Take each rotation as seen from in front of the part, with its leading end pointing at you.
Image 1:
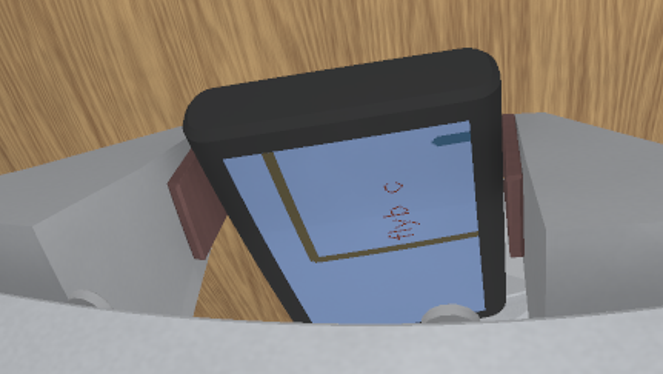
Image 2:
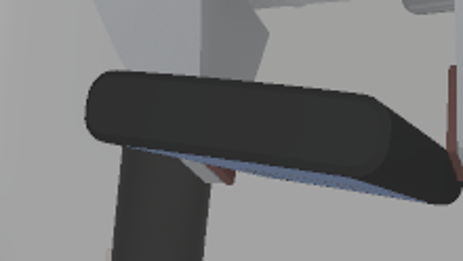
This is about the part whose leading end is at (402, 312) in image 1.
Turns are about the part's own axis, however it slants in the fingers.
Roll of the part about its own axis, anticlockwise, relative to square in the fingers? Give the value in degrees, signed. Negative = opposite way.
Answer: -10
